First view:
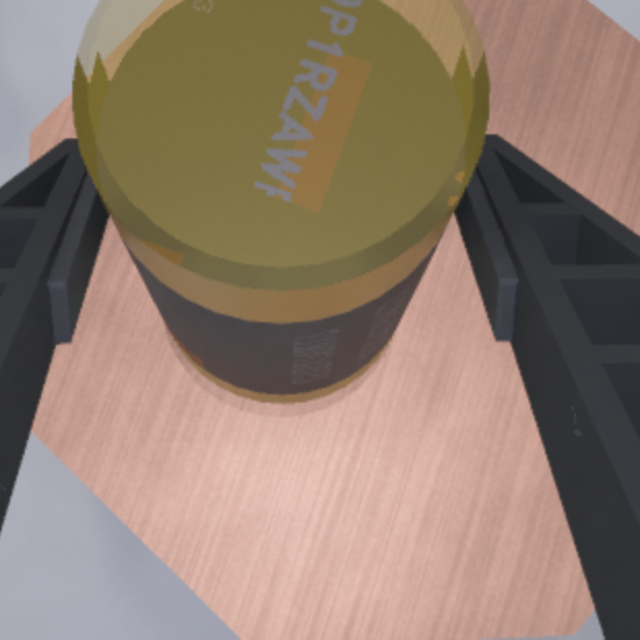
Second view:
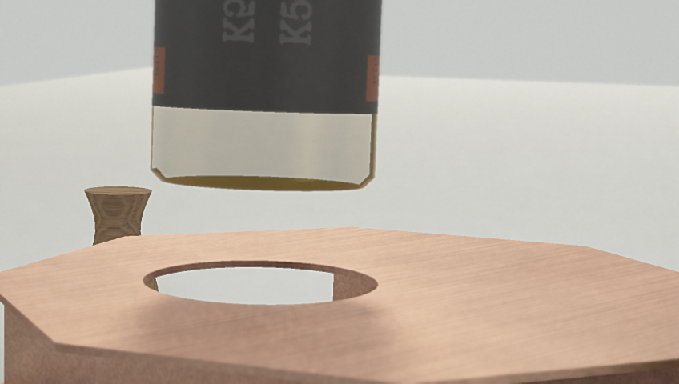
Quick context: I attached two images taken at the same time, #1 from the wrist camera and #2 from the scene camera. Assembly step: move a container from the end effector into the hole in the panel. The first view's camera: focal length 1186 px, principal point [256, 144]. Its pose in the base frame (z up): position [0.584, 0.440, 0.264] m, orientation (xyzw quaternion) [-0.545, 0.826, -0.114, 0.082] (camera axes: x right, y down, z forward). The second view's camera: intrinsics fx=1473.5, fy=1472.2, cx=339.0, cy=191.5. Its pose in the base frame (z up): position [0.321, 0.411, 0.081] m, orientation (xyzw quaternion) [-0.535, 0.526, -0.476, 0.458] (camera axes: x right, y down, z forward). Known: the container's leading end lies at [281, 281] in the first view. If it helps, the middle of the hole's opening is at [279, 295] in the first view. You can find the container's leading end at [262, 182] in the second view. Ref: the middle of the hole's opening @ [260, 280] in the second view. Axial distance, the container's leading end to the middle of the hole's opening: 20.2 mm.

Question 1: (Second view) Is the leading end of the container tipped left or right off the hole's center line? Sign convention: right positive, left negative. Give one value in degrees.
-1

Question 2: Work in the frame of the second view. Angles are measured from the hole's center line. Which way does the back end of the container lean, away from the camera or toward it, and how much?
Away from the camera, 3 degrees.
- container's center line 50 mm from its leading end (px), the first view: [281, 206]
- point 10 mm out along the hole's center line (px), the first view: [280, 287]
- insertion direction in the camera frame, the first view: [0.01, 0.28, 0.96]
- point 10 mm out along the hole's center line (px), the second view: [261, 232]
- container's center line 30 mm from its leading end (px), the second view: [267, 33]
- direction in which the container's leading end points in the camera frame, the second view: [-0.04, 1.00, 0.07]
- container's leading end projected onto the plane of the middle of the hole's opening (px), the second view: [260, 281]
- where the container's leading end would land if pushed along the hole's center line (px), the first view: [280, 298]
